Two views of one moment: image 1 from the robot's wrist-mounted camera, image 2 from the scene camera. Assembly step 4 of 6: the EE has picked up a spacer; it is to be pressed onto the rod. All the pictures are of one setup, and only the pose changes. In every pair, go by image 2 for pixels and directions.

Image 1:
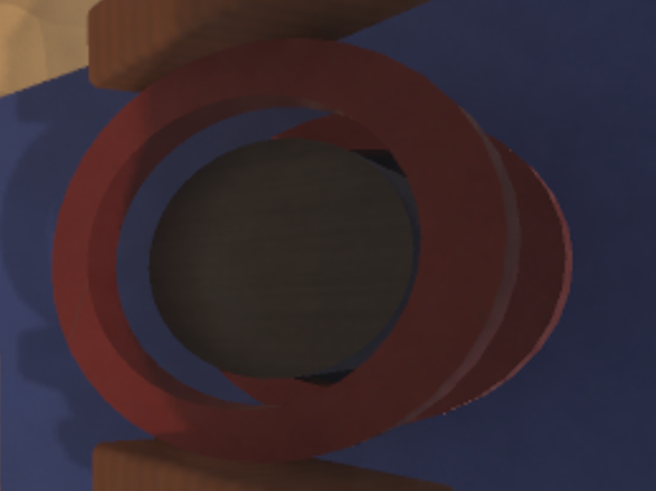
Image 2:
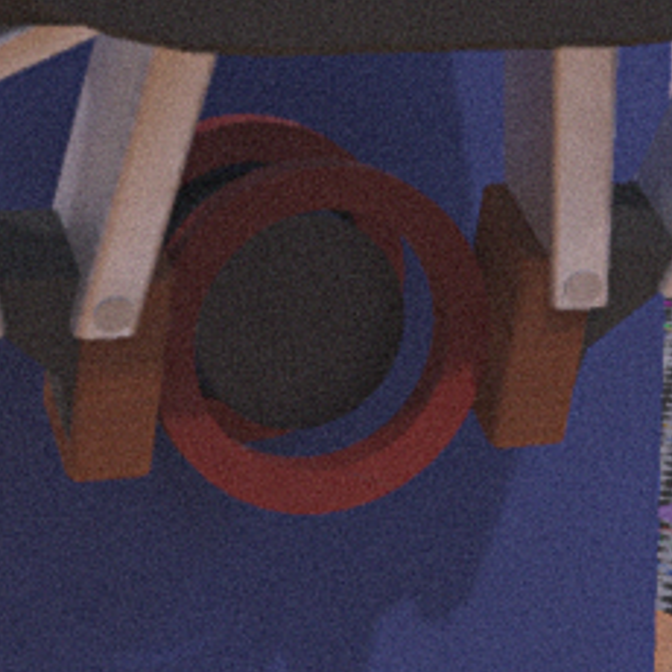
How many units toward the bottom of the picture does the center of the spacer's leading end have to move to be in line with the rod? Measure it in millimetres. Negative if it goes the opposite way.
0.0

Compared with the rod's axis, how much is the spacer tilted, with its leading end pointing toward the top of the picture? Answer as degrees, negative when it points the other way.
0

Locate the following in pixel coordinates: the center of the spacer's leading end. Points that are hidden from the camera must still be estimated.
[309, 328]

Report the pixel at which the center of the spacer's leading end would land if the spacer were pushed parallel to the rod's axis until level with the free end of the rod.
[301, 322]

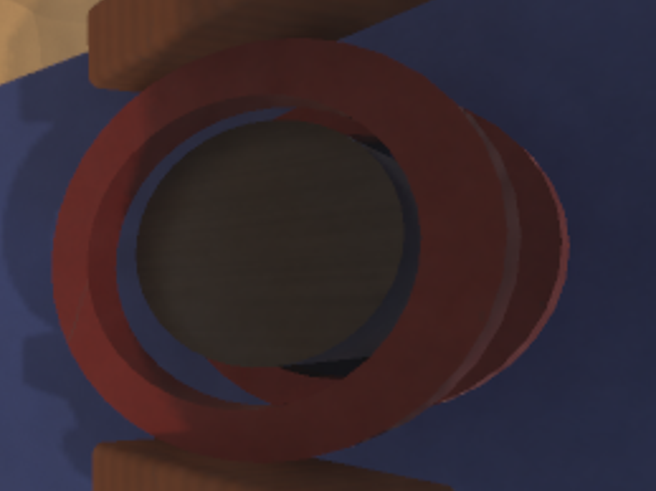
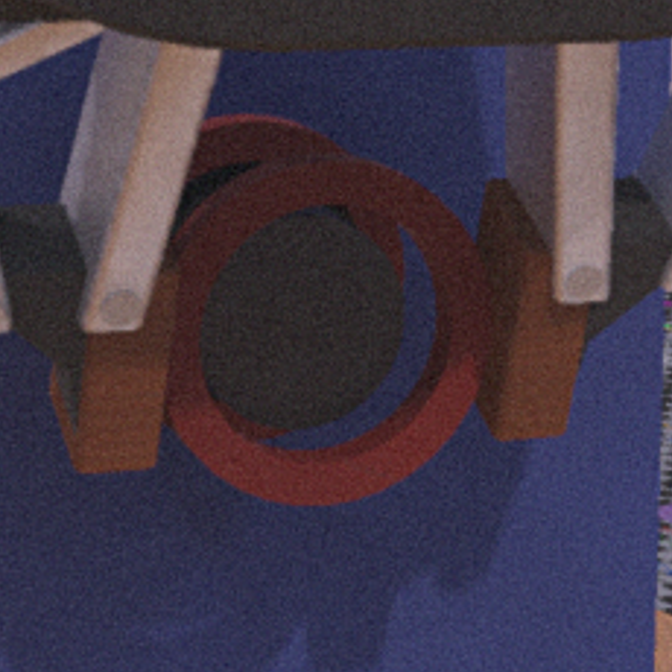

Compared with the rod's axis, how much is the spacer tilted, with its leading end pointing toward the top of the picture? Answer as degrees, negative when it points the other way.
0

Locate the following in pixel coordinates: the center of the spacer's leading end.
[313, 322]

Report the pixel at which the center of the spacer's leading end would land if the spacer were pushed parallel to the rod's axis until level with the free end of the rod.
[312, 322]

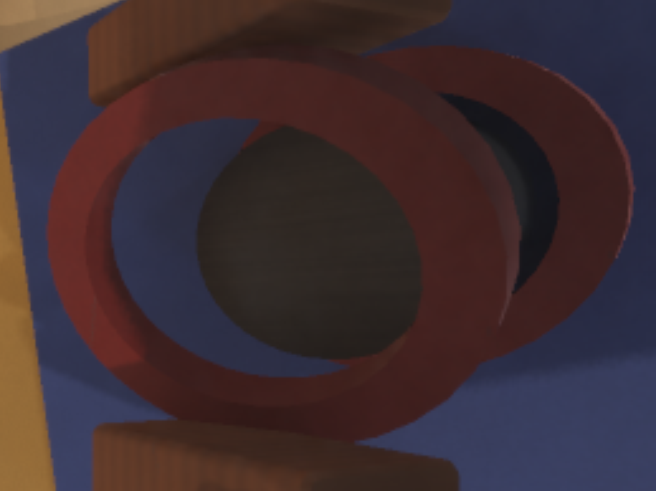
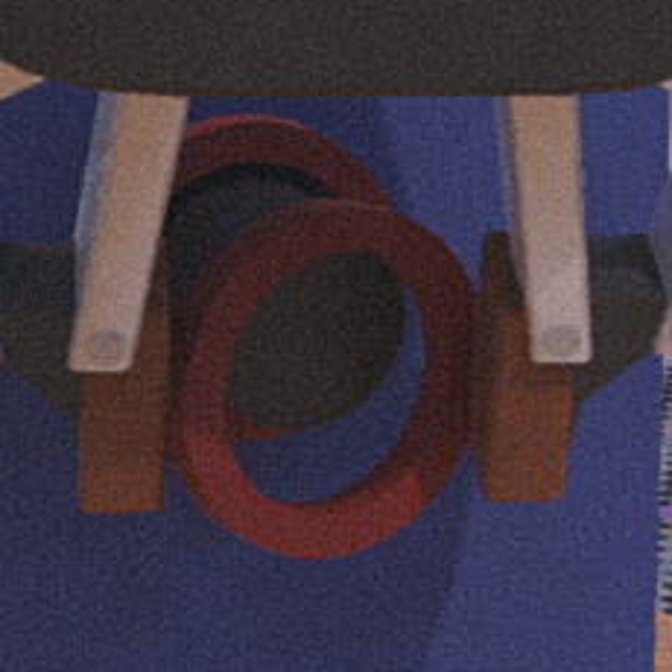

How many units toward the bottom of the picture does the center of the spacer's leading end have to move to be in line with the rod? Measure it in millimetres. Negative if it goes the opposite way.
-4.2

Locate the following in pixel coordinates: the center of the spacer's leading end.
[313, 371]

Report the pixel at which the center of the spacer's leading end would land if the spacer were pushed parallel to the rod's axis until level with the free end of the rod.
[297, 358]

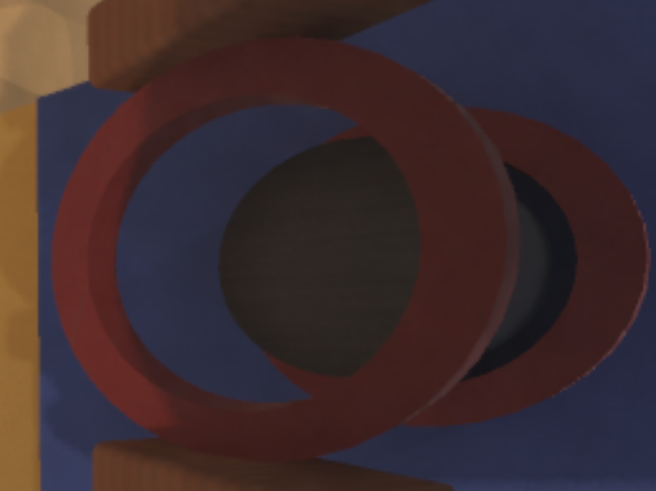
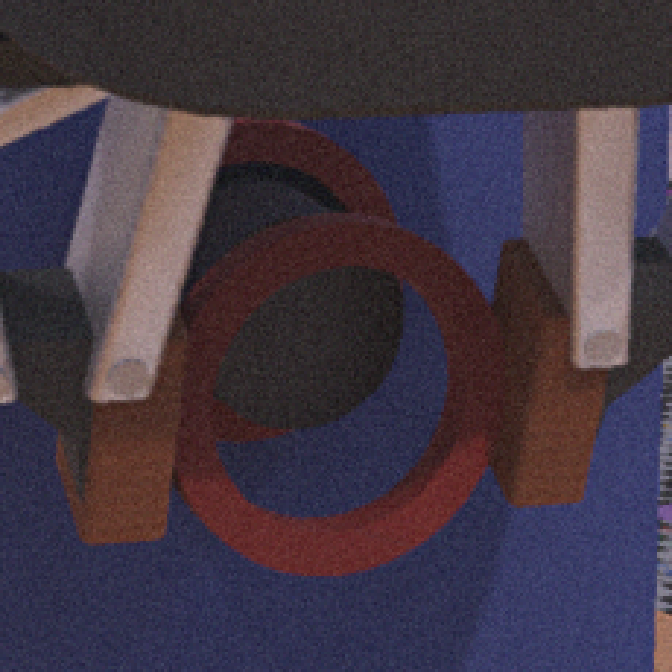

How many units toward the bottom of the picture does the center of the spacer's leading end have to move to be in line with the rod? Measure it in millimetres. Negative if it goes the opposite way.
-5.3

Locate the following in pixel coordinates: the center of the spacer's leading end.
[324, 387]

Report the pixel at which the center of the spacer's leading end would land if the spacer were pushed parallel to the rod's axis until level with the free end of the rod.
[299, 366]
